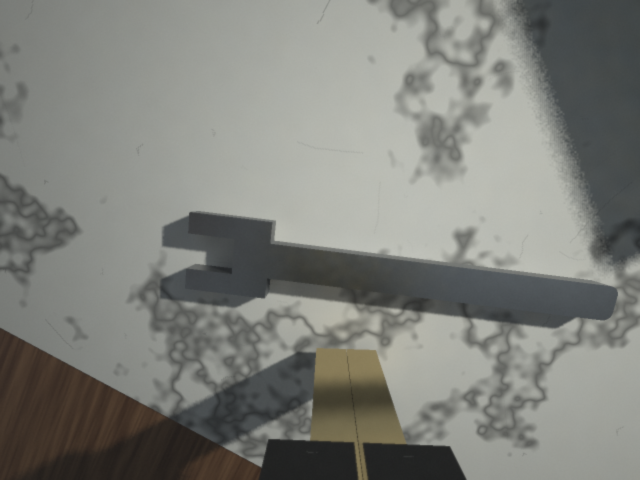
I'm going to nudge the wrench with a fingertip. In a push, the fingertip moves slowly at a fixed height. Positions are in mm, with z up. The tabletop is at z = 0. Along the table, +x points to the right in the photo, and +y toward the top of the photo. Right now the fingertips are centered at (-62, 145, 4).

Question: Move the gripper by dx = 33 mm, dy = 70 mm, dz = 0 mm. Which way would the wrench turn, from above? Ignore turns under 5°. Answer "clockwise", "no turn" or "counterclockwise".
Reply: counterclockwise

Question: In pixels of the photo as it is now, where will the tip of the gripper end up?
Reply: (430, 197)
